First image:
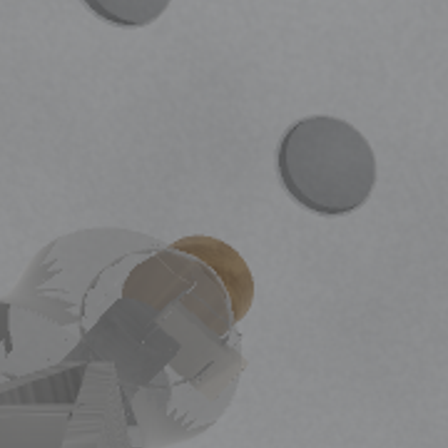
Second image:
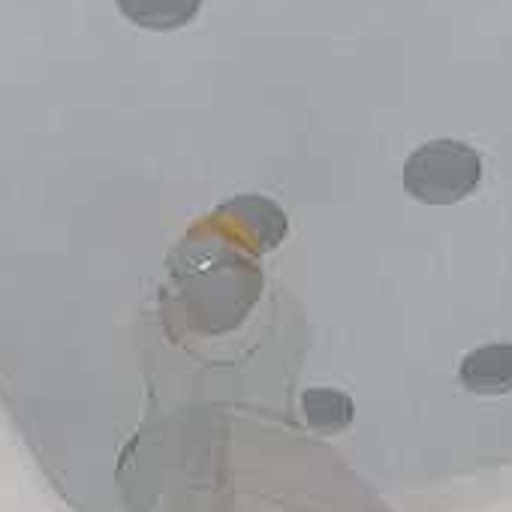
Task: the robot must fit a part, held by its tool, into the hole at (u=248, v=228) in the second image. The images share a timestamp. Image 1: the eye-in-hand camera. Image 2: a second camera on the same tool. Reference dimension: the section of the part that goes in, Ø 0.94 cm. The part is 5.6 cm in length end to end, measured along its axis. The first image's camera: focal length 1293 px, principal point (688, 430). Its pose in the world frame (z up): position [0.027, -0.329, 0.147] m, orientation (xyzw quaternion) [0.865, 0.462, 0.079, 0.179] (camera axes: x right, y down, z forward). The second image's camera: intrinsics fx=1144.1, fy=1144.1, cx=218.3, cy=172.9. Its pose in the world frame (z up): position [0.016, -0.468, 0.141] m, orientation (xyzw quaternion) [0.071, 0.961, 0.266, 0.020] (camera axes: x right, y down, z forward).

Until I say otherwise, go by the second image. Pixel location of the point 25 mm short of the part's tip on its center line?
(221, 383)

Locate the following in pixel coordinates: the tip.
(221, 244)

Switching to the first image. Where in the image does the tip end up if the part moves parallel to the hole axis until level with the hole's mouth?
(268, 236)

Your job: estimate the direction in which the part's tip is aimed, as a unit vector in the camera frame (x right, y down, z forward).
[0.03, -0.38, 0.92]

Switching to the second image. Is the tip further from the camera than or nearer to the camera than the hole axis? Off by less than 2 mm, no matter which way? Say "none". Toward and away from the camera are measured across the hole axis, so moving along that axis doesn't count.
Nearer

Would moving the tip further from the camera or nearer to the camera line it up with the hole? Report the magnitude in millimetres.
Further, 10 mm

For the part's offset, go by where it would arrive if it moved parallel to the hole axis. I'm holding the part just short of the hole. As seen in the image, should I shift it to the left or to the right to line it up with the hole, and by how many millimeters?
To the right, 4 mm

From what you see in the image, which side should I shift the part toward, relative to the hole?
The right

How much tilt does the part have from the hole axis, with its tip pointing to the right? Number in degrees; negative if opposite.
0

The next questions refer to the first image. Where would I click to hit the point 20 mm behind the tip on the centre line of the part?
(117, 348)

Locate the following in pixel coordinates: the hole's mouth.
(325, 166)

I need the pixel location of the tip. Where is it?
(207, 281)

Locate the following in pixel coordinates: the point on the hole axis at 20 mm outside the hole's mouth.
(264, 208)

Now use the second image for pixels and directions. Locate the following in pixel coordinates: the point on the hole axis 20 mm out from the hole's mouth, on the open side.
(252, 317)

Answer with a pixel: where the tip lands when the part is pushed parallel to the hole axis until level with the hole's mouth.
(220, 167)
